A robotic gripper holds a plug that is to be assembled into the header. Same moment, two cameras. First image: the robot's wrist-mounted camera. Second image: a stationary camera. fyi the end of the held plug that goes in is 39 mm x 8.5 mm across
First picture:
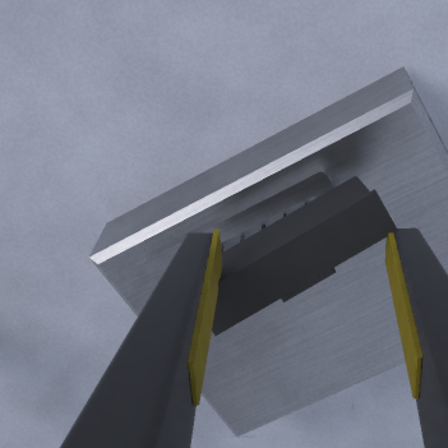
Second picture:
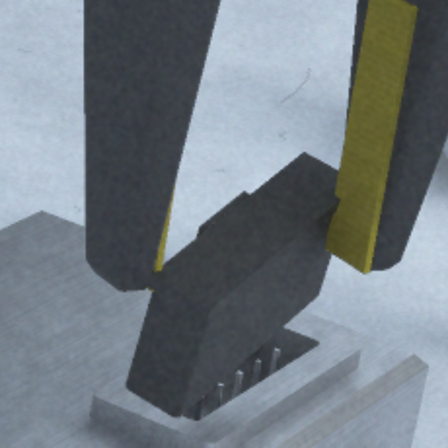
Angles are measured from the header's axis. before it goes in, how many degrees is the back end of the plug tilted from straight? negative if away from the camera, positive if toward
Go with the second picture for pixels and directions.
+15°
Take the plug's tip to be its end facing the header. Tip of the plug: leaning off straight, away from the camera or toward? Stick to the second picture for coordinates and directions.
Away
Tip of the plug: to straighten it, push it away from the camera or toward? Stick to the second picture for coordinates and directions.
Toward
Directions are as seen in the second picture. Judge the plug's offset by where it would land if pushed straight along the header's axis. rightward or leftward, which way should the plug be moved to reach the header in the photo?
rightward
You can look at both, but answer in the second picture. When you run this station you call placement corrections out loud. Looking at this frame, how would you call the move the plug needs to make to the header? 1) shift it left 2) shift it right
2
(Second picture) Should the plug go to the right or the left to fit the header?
It should go to the right.
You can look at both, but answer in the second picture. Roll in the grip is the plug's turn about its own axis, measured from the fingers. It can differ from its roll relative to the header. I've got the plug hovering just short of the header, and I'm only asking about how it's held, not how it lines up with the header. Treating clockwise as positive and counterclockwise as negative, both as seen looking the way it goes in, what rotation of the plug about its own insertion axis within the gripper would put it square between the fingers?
29°
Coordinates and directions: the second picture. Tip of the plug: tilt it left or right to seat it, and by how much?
Right by 5°
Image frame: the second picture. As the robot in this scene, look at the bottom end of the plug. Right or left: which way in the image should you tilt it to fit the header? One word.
right
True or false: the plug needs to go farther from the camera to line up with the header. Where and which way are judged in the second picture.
True
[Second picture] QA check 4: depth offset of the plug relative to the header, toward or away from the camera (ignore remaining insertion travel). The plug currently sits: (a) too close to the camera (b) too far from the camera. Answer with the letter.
a
